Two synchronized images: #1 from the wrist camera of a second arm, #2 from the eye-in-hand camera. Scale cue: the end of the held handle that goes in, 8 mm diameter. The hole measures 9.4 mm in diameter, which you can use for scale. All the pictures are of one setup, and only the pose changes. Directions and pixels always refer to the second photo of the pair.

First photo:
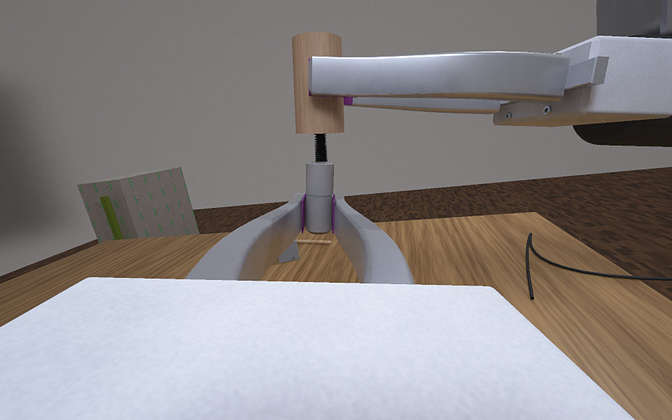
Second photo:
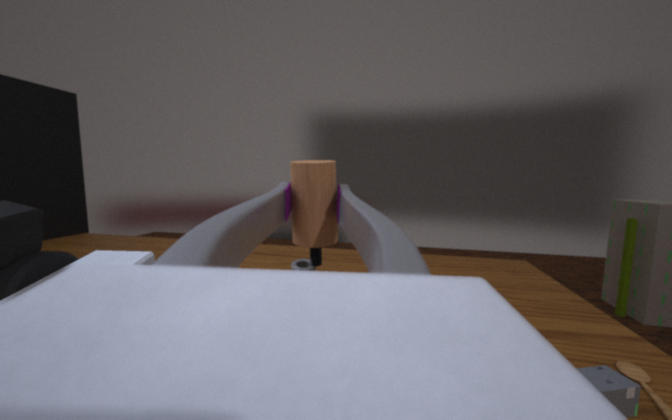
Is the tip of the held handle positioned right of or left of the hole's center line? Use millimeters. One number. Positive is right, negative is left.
8.0

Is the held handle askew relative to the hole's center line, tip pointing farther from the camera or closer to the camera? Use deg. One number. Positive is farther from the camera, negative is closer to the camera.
-3

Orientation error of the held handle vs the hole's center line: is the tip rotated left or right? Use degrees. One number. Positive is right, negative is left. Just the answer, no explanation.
4

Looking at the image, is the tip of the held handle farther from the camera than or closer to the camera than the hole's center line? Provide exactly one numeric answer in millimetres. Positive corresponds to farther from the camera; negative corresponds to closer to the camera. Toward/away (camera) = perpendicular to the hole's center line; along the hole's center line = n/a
-1.0

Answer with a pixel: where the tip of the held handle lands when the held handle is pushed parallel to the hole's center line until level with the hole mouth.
(316,264)

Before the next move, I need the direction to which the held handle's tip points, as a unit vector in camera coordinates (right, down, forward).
[0.01, 0.97, 0.23]

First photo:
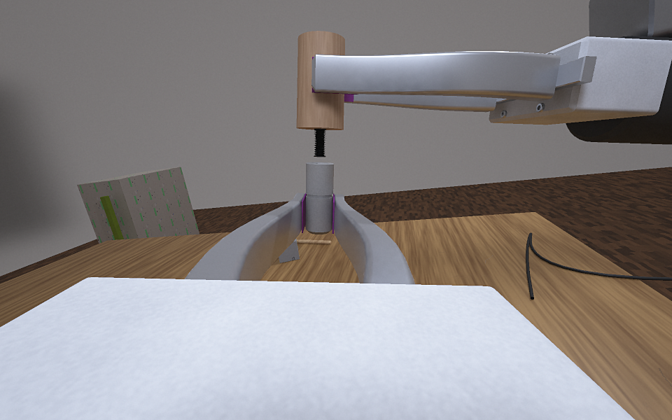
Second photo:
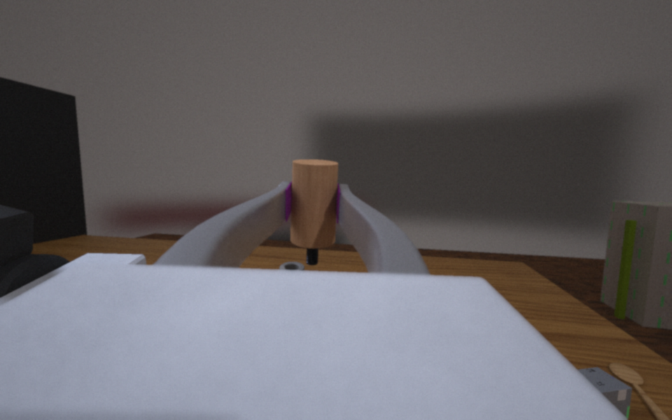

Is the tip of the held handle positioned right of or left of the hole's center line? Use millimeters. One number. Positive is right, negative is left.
12.9

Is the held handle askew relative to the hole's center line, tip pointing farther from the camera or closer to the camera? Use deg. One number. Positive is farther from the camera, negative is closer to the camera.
0

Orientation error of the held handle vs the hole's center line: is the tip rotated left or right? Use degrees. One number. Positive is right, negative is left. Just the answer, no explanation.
0

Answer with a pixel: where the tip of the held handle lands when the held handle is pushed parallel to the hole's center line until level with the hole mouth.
(311,267)

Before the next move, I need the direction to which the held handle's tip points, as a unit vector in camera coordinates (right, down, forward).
[-0.05, 0.96, 0.27]

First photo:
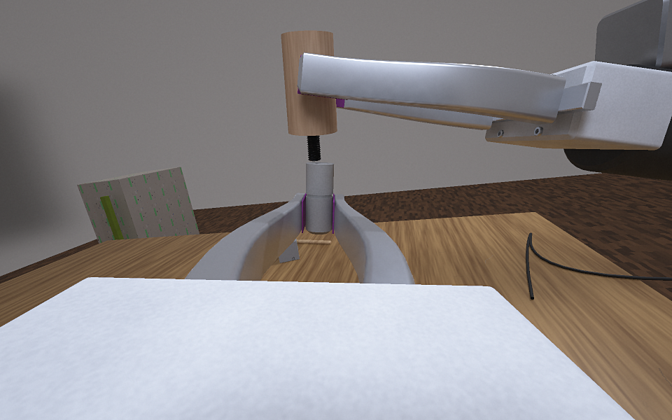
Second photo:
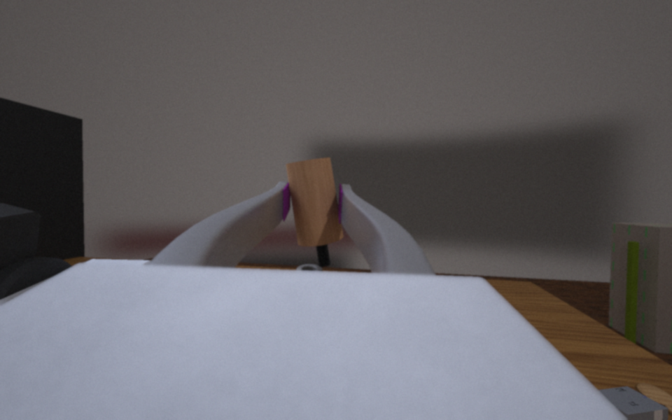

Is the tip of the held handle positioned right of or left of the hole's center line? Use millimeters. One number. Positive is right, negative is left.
9.4

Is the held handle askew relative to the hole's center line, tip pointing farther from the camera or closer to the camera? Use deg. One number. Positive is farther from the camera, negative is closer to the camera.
-4

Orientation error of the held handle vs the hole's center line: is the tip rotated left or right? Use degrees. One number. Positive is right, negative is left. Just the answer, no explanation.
11

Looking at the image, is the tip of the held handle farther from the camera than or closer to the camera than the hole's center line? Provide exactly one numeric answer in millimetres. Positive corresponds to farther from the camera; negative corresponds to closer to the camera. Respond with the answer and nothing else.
3.3

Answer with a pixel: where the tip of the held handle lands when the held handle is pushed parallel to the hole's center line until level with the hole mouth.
(324,267)

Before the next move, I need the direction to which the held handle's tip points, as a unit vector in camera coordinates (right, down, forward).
[0.15, 0.98, 0.13]
